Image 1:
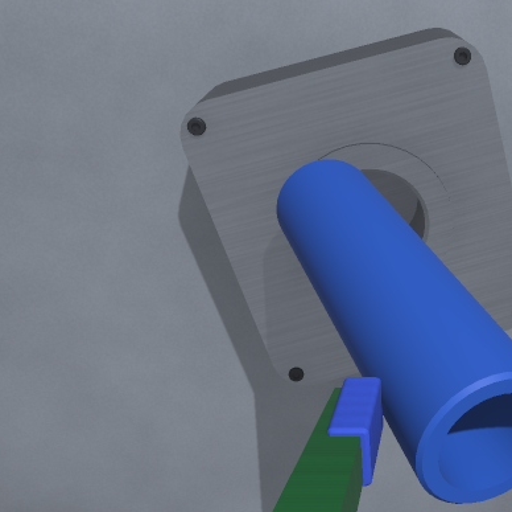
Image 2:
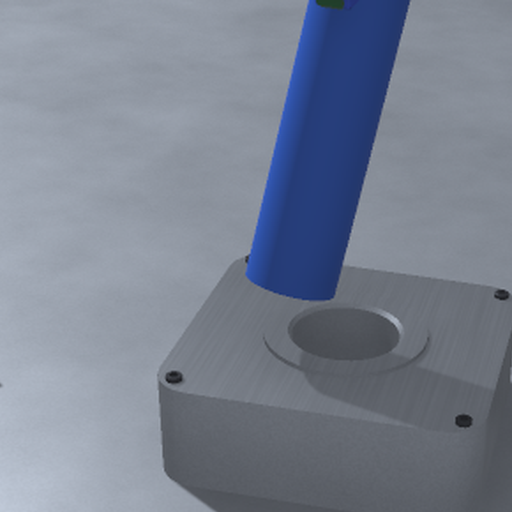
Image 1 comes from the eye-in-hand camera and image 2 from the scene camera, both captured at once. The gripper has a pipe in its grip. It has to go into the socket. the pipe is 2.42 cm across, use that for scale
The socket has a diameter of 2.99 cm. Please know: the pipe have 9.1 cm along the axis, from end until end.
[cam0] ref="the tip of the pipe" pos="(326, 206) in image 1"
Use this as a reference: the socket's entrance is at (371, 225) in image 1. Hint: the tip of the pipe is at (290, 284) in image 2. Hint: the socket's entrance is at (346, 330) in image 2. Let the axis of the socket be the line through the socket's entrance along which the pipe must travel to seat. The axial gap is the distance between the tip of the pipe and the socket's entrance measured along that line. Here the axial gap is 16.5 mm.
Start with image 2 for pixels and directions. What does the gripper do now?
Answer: Swing the pipe's rear end 12.8 deg left and 12.2 deg toward the camera, pivoting on its tip. Move the pipe 15.2 mm right and 4.5 mm away from the camera. Then guide it straight in.
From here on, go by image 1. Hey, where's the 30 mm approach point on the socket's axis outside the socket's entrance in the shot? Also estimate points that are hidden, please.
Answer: (375, 268)
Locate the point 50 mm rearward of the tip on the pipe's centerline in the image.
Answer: (396, 305)
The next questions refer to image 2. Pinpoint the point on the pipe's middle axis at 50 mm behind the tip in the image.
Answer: (335, 99)
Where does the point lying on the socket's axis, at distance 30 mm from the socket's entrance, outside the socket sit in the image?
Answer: (348, 232)
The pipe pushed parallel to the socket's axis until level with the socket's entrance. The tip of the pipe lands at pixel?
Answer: (290, 337)
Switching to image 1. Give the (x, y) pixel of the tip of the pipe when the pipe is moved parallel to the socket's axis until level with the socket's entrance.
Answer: (327, 187)
